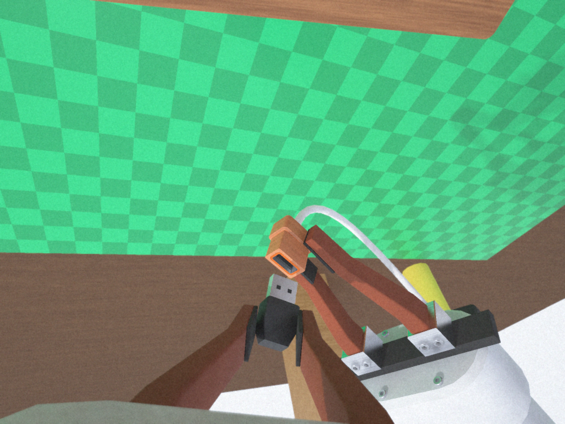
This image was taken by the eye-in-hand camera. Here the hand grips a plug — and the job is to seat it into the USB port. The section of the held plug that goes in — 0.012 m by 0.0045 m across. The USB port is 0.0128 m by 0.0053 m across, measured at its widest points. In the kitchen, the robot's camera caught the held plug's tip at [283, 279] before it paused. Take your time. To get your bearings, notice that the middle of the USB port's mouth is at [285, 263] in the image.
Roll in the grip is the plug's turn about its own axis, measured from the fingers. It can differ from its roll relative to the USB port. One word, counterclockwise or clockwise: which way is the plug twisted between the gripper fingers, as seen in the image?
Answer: clockwise

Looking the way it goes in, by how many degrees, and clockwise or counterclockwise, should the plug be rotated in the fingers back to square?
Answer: It should be rotated 23.1° counterclockwise back to square.

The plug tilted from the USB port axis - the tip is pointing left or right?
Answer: left

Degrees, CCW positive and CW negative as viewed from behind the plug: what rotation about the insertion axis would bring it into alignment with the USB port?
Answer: -17.0°

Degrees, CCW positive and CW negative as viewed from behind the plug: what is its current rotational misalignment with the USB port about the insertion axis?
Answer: 17.0°

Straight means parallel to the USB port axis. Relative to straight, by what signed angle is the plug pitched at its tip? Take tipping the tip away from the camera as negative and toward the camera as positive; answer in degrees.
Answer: +10.6°

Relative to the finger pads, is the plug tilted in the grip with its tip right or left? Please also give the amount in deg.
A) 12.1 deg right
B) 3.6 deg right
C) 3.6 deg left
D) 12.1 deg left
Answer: B

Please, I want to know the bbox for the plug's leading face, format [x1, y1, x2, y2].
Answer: [269, 273, 298, 286]

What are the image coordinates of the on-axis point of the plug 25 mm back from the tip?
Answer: [274, 334]

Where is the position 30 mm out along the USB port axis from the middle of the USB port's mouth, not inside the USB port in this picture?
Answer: [270, 316]

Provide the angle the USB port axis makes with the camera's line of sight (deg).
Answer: 47.6 deg

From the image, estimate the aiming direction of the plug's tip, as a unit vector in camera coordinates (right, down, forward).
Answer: [0.14, -0.75, 0.65]

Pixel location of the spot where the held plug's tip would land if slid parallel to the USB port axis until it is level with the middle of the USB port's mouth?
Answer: [288, 261]
